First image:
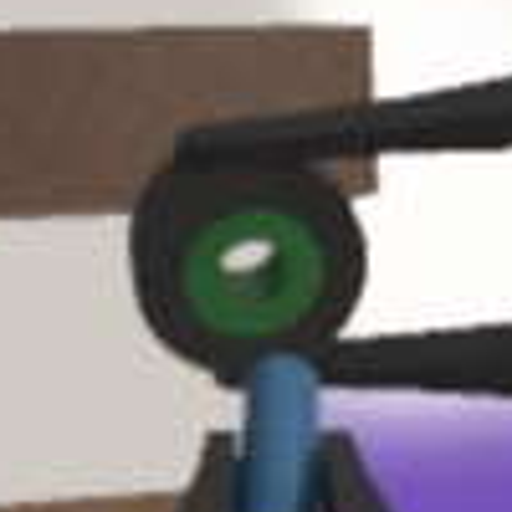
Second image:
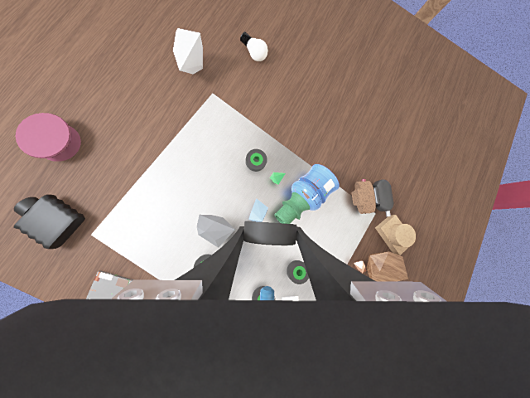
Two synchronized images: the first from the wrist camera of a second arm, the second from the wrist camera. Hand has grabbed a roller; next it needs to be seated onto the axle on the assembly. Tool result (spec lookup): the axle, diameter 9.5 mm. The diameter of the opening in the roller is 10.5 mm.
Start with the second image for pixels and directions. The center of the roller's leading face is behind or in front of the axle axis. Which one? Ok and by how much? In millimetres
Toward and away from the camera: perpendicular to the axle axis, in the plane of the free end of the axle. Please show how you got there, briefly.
The second image: leading end at (269, 242), axle at (267, 288)
The first image: leading end at (253, 274), axle at (282, 379)
Let g be the gap along the axis, d the offset away from the second image's camera, and s the offset to the right in the second image
s ≈ 0.8 mm
In the second image it looks 28.7 mm out along the axis: 0.88 g + 0.47 d = 28.7
In the first image it looks -4.8 mm across the axis (right is positive): -0.99 d + 0.16 s = -4.8
Solving: g = 30.0 mm, d = 5.0 mm
Answer: 5.0 mm behind

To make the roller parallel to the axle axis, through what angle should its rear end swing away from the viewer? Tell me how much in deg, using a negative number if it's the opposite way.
-11
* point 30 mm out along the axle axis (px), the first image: (286, 265)
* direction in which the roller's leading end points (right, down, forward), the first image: [0.15, 0.41, -0.90]
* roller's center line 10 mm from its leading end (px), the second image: (270, 227)
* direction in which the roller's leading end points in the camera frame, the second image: [-0.07, 0.99, -0.11]
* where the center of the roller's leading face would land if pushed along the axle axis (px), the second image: (268, 284)
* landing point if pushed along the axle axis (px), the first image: (245, 388)

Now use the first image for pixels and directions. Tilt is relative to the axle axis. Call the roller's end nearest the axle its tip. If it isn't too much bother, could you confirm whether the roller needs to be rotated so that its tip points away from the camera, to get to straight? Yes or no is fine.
Yes
